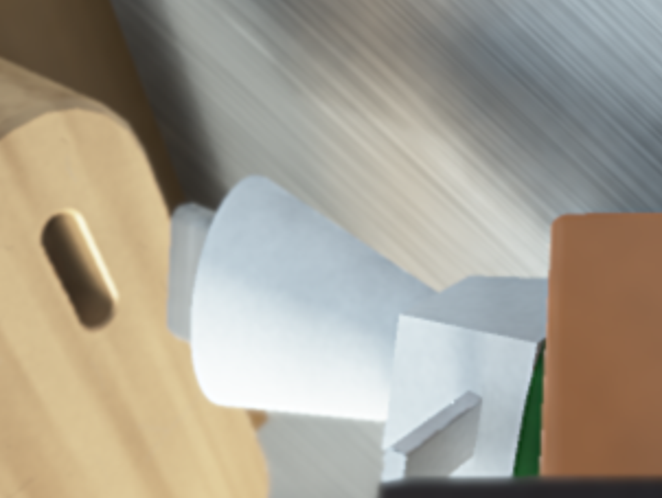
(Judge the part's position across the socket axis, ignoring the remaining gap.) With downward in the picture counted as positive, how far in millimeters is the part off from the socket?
-3.9 mm
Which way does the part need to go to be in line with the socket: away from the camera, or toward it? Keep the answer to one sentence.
It needs to go away from the camera.
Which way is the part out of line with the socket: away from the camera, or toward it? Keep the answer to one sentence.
It is out of line toward the camera.
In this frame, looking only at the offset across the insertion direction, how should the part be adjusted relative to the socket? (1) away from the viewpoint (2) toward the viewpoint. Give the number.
1
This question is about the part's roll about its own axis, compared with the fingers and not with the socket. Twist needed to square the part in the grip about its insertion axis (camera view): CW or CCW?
CCW
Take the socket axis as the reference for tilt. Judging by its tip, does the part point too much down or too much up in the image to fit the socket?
down
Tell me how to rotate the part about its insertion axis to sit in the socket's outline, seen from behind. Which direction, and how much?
Counterclockwise, 27 degrees
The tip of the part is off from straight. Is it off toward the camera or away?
toward
